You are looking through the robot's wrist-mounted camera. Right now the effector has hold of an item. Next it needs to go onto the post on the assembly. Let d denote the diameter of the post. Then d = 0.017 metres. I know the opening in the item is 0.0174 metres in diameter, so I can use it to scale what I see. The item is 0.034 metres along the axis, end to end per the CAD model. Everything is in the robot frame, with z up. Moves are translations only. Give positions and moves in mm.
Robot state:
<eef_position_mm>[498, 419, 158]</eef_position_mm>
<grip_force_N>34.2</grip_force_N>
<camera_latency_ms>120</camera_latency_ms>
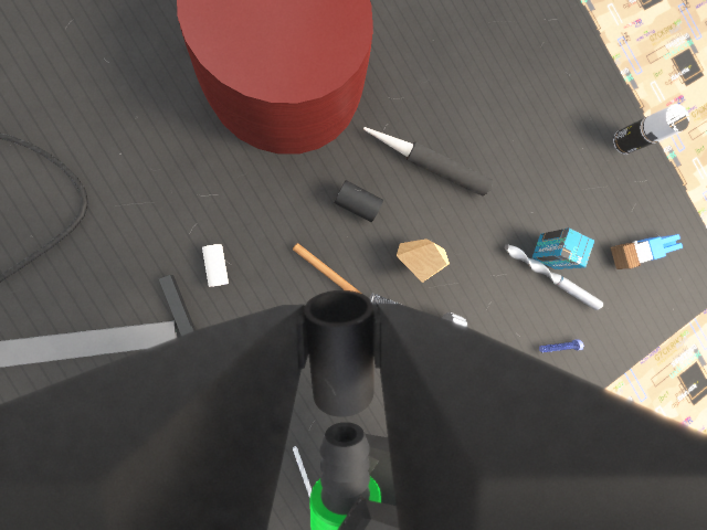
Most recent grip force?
34.2 N
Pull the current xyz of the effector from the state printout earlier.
[498, 419, 158]
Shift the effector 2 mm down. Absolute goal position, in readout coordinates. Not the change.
[498, 419, 156]
